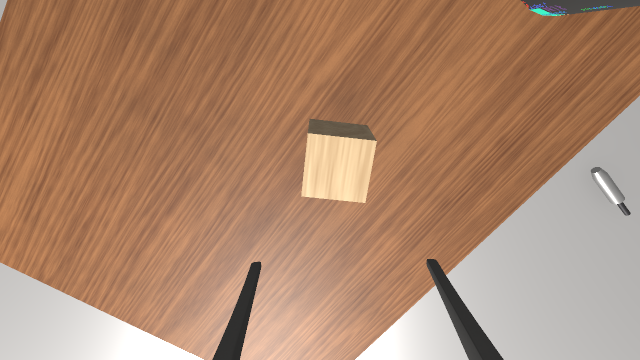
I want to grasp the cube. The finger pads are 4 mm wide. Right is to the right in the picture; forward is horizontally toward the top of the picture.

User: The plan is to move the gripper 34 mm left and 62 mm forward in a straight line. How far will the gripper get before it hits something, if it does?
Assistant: All the way
